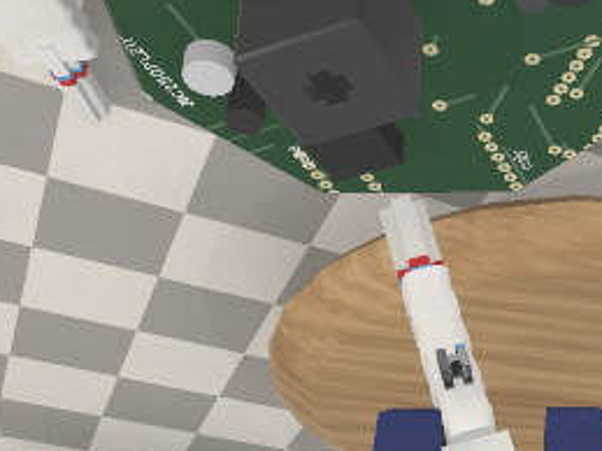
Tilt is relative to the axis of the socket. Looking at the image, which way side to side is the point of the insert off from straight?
Left
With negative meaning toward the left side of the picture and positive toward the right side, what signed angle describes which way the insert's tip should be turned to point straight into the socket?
+14°
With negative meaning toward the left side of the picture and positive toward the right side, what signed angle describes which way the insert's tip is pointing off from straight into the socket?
-14°
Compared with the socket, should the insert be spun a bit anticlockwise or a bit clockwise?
anticlockwise
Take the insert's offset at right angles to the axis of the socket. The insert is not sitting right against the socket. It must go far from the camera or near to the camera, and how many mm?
Far from the camera, by 4.1 mm.
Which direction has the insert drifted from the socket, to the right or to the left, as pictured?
It has drifted to the right.
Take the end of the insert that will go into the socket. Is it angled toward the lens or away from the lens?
Away from the lens
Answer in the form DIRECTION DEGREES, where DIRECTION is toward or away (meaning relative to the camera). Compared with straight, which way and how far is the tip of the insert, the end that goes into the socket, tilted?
away 8
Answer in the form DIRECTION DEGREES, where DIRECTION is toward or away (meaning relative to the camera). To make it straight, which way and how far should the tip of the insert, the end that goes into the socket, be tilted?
toward 8
